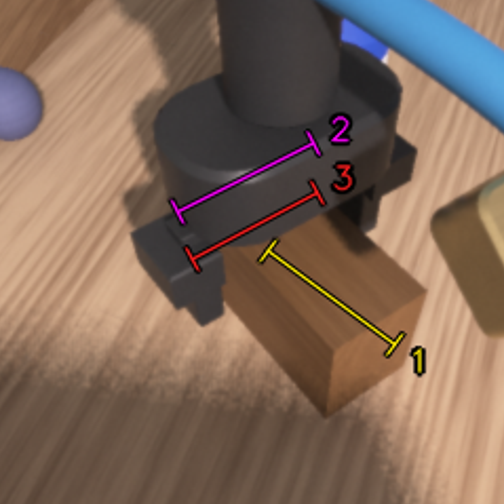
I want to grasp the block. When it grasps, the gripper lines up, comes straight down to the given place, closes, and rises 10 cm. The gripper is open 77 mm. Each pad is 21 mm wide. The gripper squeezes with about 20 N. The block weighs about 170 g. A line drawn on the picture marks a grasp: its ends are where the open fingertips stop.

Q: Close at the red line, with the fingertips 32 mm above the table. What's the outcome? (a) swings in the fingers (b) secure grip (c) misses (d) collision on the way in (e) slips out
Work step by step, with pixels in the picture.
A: Open fingertips: (192, 259) and (317, 192)
Way in: clear.
The fingers overlap it by 28 mm from their tips.
Width at the pads: 49 mm
Once gripped, the pads press on it head-on.
Weight: about 170 g
Center of mass: (306, 289), 45 mm horizontally from the middle of where it's gripped
The pads can hold that.
Answer: b
